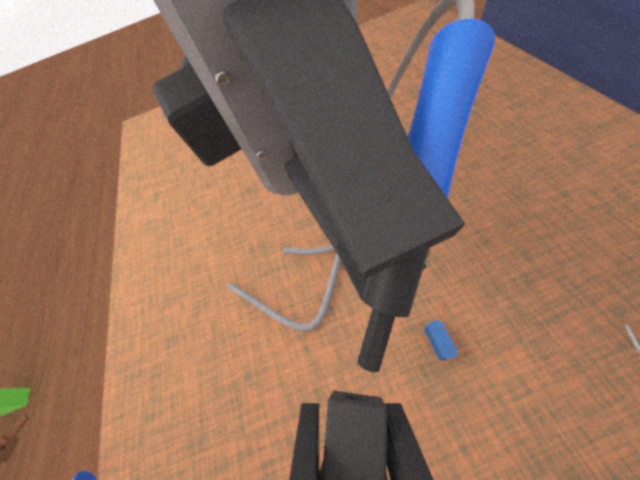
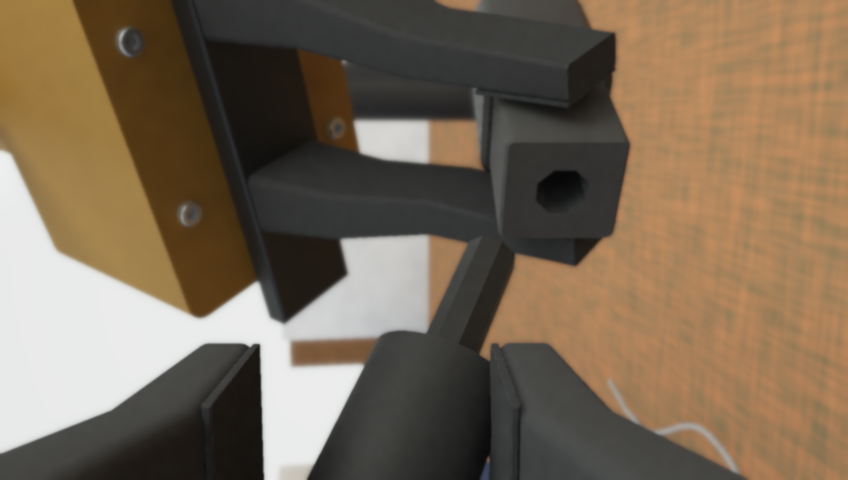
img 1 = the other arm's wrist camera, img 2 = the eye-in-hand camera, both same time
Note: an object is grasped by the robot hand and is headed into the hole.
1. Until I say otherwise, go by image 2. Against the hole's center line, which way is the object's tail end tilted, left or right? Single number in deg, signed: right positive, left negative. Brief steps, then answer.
Tip at [492, 253]
20 mm back along its center line: [434, 385]
If it were straight, that would be at [505, 371]
The difference has a component of 75.2 px left
At about 9.09 px/mm, that's 75.2 / 9.09 = 8.3 mm
Its tail end leans asin(8.3 / 20) = 25° that way, so its tip points right
Final answer: -25
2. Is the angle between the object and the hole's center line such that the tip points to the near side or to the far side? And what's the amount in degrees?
near side, 8°
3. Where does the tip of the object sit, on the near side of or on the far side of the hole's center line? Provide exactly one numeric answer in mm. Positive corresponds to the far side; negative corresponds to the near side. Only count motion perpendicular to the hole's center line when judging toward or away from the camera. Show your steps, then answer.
Image 2: tip at [492, 253], hole at [562, 192]
Image 1: tip at [368, 365], hole at [357, 398]
Let g be the gap along the axis, d the offset away from image 2's camera, and s the offset to the right in image 2
s ≈ -10.4 mm
In image 2 it looks 5.3 mm out along the axis: 0.58 g + 0.81 d + 0.07 s = 5.3
In image 1 it looks 8.2 mm out along the axis: 0.99 g + 0.04 d + 0.16 s = 8.2
Solving: g = 10.0 mm, d = 0.3 mm
Final answer: 0.3
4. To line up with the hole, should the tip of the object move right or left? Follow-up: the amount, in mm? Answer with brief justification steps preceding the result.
Tip at [492, 253], hole at [562, 192]
Gap along the axis ≈ 10.0 mm
Pushed straight in, it lands at [486, 207]
Its miss has a component of 77.0 px left
Scale that way ≈ 7.38 px/mm
Offset = 77.0 / 7.38 = 10.4 mm
Final answer: right, 10.4 mm
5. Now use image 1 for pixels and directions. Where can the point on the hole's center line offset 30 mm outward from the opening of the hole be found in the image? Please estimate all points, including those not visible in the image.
[361, 298]
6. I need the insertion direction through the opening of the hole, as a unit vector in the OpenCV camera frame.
[-0.10, 0.93, -0.36]
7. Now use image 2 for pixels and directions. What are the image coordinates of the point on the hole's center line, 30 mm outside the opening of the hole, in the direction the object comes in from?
[603, 354]
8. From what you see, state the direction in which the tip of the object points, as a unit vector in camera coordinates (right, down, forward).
[0.37, -0.73, 0.57]
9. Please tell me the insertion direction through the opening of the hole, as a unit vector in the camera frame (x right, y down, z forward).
[0.00, -0.61, 0.79]
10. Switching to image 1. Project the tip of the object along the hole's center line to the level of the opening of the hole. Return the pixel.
[366, 407]
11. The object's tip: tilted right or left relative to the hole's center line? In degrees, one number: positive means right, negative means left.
-13
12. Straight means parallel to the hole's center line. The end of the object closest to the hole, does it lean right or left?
It leans left.
